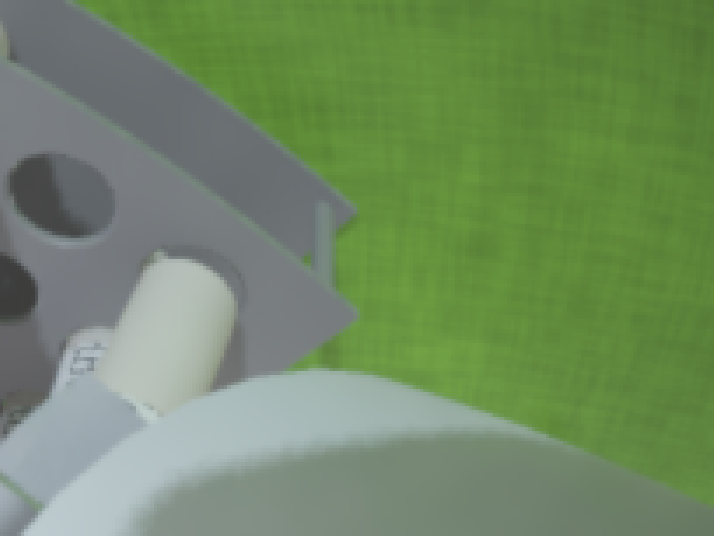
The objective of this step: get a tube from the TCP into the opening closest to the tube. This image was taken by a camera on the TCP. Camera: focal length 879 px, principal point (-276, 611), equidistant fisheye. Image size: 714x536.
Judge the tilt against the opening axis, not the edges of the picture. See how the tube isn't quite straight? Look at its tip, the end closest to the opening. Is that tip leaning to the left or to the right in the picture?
Right
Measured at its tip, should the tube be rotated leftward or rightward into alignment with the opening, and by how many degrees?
Leftward, 8°
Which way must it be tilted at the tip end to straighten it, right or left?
left
